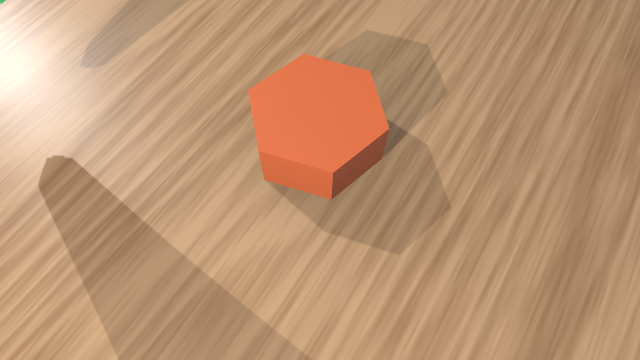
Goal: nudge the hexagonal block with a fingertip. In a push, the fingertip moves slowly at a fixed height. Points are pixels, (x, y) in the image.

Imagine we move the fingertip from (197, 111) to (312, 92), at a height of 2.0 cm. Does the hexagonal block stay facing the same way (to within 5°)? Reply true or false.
false
